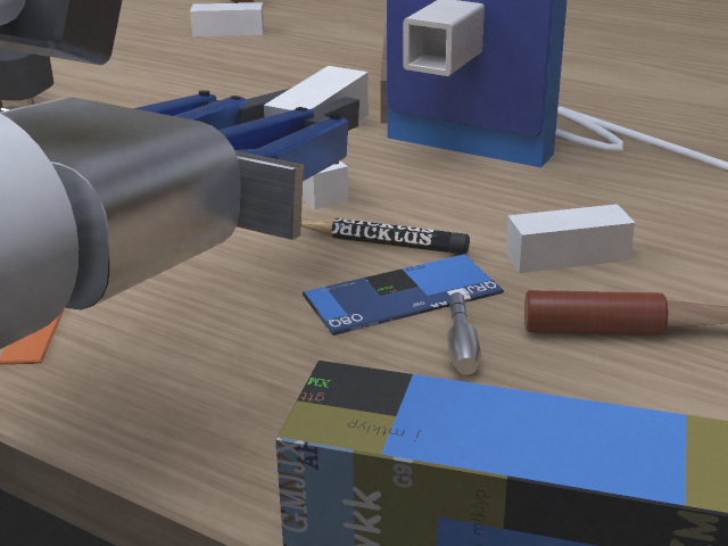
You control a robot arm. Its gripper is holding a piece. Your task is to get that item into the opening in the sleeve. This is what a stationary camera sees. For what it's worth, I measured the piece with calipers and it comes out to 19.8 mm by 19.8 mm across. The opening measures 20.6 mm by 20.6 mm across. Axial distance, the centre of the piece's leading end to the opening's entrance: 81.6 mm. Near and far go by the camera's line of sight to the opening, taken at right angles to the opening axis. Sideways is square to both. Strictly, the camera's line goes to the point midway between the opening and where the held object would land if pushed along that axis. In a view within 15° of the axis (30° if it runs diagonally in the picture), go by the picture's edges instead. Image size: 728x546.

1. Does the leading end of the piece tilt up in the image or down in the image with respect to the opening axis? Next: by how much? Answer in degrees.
Up, 0.7°

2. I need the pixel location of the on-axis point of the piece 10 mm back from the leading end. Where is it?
(337, 97)

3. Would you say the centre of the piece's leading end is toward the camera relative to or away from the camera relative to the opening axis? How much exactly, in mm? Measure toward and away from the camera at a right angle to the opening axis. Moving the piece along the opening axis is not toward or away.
Toward, 2 mm

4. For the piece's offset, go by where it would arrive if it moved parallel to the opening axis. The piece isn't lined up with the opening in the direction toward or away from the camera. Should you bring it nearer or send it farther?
Farther

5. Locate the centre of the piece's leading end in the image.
(348, 90)

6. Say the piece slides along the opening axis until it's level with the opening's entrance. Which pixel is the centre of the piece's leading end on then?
(426, 40)

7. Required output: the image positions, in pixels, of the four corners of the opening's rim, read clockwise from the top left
(409, 24), (446, 30), (445, 69), (408, 64)

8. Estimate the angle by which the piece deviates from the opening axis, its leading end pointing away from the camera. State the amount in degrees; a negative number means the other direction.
1.0

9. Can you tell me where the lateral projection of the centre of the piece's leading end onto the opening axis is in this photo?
(349, 98)

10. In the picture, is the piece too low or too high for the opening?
It's too high in the picture.

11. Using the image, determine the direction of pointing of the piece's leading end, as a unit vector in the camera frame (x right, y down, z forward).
[0.45, -0.45, 0.77]

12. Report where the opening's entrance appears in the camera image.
(427, 47)
